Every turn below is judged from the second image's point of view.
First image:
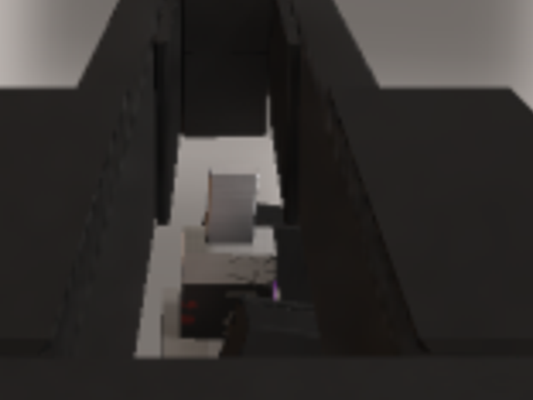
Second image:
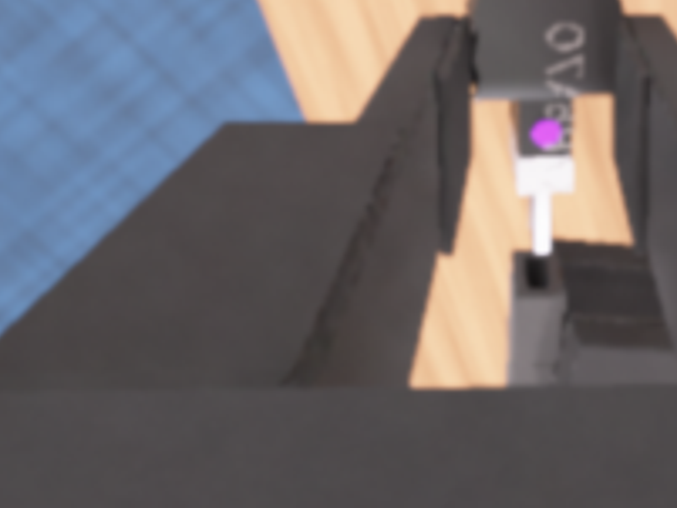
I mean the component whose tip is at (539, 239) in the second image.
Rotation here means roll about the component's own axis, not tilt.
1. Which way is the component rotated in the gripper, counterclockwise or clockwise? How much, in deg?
Counterclockwise, 7°

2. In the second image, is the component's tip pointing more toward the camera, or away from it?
Away
